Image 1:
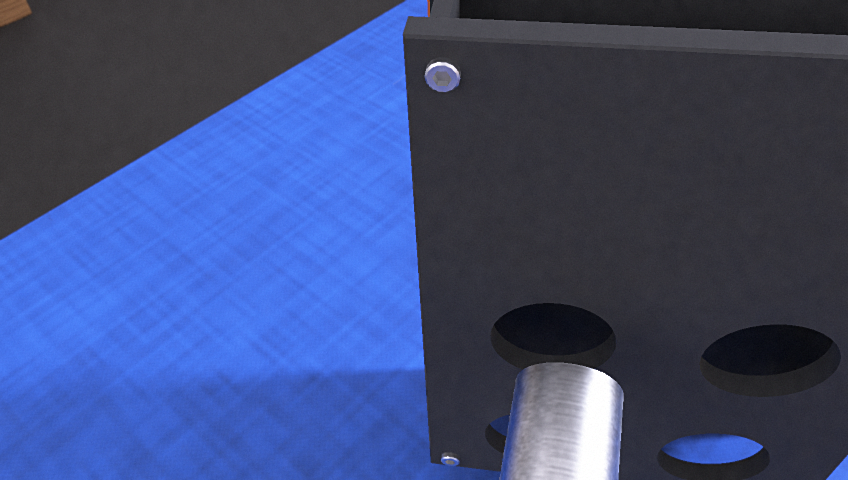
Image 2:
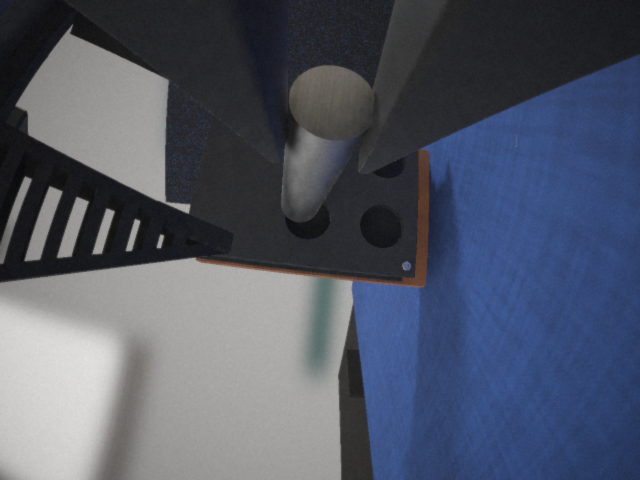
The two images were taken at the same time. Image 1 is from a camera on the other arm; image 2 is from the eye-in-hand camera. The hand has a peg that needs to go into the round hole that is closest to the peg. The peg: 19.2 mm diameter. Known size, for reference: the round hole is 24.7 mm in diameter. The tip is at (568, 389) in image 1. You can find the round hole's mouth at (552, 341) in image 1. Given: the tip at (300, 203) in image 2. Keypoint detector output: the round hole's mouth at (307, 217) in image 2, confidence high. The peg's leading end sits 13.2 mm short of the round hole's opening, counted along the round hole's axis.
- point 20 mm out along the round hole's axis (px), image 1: (549, 433)
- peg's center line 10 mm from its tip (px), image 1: (562, 441)
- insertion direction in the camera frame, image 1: [0.15, -0.73, 0.67]
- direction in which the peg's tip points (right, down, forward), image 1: [0.22, -0.78, 0.59]
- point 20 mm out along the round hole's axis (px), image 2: (308, 205)
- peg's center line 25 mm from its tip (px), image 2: (304, 190)
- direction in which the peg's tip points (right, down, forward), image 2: [-0.13, 0.11, 0.99]
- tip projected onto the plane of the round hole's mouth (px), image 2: (300, 211)
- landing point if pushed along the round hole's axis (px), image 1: (569, 329)

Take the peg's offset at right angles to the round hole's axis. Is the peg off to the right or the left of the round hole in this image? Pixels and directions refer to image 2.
The left

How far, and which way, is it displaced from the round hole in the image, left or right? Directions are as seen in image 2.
4 mm left

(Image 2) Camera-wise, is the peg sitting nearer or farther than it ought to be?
farther

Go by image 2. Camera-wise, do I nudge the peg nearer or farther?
nearer

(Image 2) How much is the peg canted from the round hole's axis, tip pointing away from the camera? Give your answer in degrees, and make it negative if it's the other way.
5

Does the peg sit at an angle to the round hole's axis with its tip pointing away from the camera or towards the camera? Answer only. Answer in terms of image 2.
away

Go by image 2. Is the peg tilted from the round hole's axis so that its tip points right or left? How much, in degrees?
5° left

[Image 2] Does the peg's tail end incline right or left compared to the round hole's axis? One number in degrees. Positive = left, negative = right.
-5

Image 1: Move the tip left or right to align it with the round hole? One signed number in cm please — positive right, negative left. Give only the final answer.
-0.3
